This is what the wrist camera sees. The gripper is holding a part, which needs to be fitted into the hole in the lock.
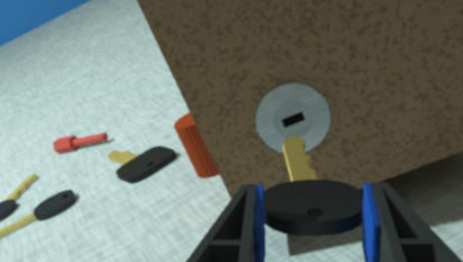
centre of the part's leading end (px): (293, 140)
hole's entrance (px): (293, 119)
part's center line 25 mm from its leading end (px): (303, 176)
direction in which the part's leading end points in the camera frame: [0.01, -0.41, 0.91]
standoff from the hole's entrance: 25.5 mm
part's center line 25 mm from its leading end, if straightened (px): (298, 178)
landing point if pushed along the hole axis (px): (289, 109)
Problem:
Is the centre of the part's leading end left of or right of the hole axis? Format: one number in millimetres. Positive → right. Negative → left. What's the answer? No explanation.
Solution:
-0.8
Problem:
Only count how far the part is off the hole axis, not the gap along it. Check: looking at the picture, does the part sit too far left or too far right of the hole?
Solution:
Too far left
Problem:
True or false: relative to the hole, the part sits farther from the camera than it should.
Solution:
False
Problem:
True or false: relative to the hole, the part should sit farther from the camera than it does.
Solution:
True
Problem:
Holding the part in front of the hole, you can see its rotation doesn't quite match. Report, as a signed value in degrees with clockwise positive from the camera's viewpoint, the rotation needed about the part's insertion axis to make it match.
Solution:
-21 degrees
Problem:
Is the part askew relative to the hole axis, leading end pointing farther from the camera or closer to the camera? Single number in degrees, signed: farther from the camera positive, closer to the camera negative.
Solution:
1
